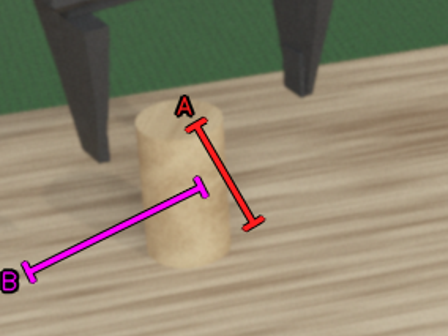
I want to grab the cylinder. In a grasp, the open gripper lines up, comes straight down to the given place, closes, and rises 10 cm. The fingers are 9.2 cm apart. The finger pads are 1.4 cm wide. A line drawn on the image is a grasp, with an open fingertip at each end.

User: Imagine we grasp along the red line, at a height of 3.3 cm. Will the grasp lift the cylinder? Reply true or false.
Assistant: true
